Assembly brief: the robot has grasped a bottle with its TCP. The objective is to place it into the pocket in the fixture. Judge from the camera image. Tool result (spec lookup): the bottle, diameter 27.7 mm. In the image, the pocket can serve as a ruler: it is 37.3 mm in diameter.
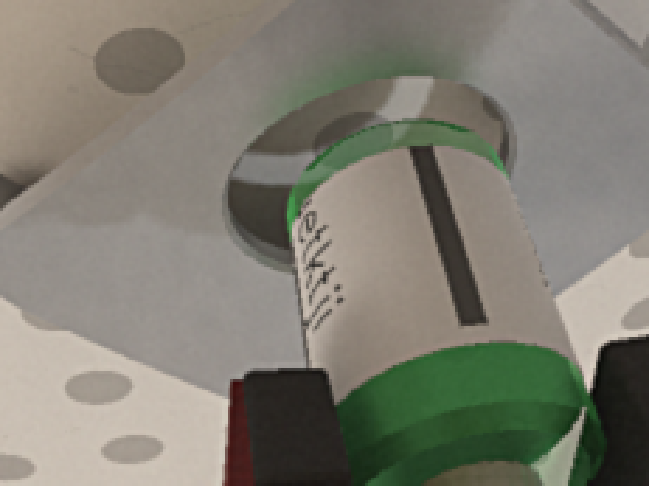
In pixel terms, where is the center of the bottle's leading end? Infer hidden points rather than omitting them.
(394, 193)

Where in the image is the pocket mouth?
(372, 186)

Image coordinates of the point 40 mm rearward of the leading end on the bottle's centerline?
(457, 443)

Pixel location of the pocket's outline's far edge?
(398, 263)

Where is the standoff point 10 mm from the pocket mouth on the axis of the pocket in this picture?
(391, 244)

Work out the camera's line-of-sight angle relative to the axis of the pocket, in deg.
51°

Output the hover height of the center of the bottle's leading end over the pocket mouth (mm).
3 mm

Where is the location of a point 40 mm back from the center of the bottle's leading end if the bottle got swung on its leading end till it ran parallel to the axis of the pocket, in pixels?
(482, 460)

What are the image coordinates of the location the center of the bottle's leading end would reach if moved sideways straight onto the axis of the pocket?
(378, 203)

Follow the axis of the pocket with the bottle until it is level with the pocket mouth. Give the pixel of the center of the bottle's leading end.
(389, 177)

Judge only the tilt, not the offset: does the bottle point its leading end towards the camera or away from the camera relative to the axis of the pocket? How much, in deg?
Away, 8°

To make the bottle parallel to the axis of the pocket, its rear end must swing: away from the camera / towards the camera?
Away
